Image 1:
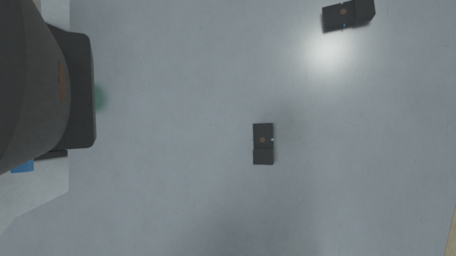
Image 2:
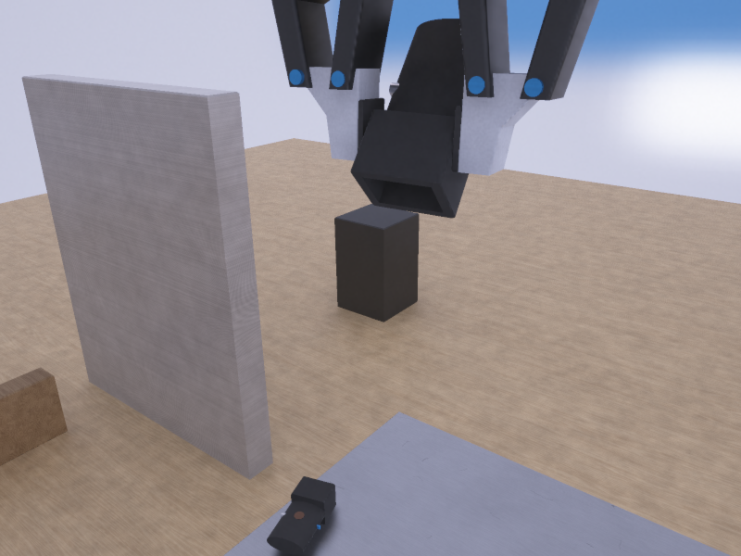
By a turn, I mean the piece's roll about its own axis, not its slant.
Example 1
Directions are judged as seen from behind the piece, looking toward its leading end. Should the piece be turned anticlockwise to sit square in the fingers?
no
